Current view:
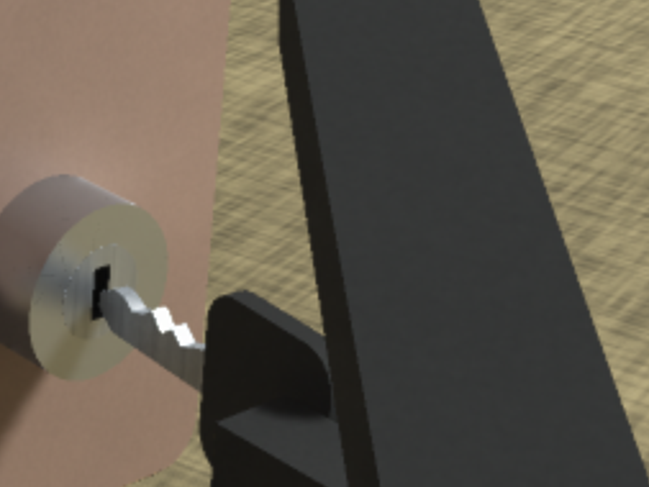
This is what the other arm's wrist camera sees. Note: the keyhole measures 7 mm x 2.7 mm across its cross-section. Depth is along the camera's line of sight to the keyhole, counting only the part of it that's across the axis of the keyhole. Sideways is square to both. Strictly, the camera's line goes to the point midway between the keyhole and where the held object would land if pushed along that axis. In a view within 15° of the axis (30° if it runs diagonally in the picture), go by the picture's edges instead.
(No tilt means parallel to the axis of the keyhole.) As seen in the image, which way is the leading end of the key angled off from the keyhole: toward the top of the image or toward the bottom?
top
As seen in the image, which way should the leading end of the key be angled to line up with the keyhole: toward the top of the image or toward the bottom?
bottom
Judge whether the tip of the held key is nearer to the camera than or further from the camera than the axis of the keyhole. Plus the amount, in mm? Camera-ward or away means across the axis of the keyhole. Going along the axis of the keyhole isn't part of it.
Further, 1.1 mm
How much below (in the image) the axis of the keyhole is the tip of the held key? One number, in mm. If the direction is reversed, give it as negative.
+0.2
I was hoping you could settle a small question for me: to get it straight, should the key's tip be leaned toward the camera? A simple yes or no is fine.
Yes
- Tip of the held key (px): (106, 297)
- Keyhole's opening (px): (100, 292)
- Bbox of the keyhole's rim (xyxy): [90, 263, 110, 321]
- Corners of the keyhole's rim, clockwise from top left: (94, 269), (110, 263), (106, 315), (90, 321)
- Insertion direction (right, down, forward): [-0.68, -0.20, 0.71]
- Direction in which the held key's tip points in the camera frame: [-0.59, -0.20, 0.78]
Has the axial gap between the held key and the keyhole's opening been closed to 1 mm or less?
Yes
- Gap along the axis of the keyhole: 0.3 mm
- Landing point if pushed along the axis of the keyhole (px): (104, 296)
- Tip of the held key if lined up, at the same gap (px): (102, 293)
